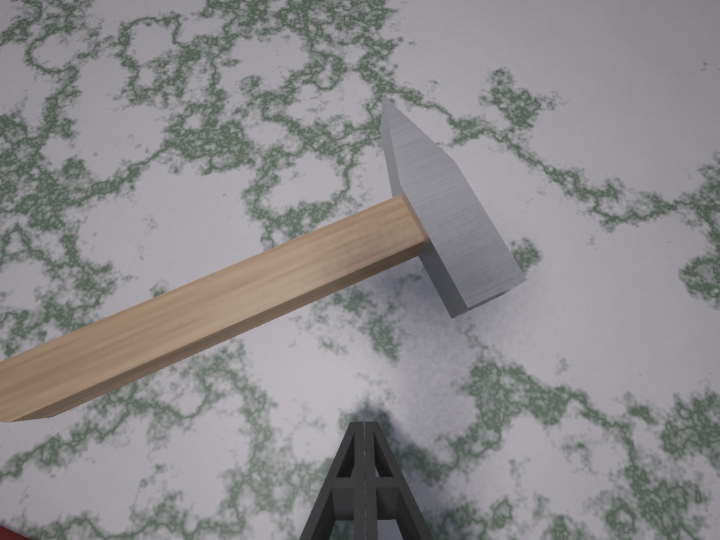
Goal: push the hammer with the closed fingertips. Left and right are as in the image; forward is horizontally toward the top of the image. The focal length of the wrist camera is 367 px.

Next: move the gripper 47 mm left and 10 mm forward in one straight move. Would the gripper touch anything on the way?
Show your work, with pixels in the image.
Path of the gripper's tip: [364, 436] to [227, 404]
Height above the table: 12 mm to 12 mm
Nothing is in the way.
Answer: No.
